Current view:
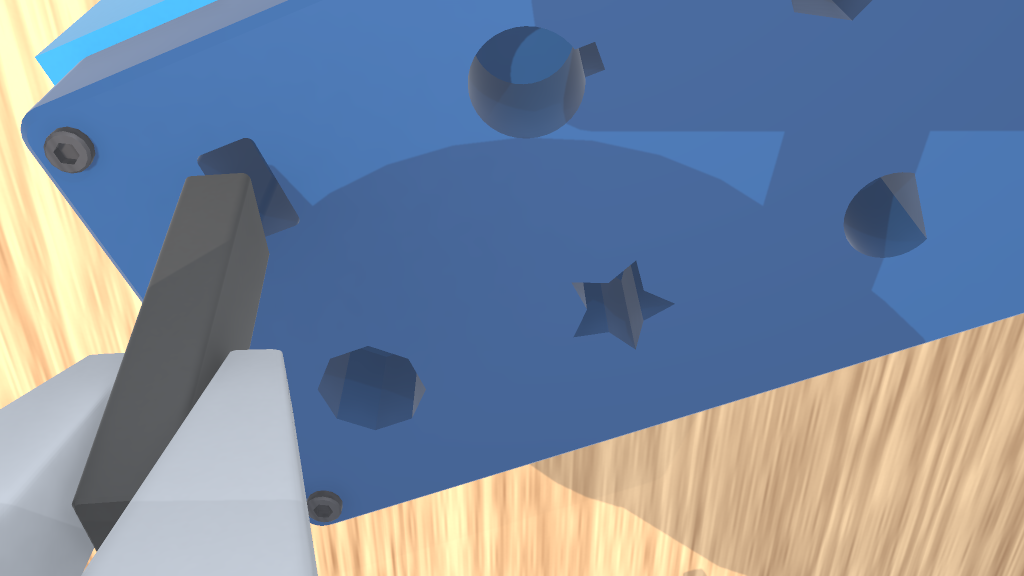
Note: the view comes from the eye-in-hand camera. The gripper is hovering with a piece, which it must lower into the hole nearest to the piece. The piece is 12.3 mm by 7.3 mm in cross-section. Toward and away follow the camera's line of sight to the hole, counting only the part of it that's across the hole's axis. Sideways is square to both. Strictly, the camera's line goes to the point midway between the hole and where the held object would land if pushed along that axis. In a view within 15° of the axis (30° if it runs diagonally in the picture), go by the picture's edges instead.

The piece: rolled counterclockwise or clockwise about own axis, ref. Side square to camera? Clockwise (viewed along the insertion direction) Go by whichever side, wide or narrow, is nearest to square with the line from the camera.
counterclockwise

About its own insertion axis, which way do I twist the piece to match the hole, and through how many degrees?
Counterclockwise, through 20 degrees.

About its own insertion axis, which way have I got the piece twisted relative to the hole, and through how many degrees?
Clockwise, through 20 degrees.

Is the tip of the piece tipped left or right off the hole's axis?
left

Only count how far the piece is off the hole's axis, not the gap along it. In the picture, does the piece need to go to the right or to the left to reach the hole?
It needs to go to the right.

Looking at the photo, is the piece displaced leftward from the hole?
Yes

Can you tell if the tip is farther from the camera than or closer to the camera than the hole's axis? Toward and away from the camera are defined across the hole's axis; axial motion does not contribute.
farther

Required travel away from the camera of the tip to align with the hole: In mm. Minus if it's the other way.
-1.5

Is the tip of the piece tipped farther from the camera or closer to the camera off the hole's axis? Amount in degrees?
5° closer

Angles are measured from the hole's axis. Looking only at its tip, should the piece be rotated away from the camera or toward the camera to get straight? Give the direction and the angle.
Away from the camera, 5°
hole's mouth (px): (249, 191)
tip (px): (229, 217)
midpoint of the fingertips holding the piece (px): (195, 376)
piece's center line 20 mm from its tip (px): (196, 334)
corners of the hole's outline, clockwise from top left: (193, 157), (250, 135), (302, 223), (248, 243)
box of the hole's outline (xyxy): [193, 135, 302, 243]
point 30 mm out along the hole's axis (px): (181, 338)
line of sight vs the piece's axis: 38°
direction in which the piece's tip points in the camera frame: [-0.06, -0.65, 0.76]
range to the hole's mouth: 12.0 cm
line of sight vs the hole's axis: 30°
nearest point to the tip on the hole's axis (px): (240, 210)
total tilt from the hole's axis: 8°
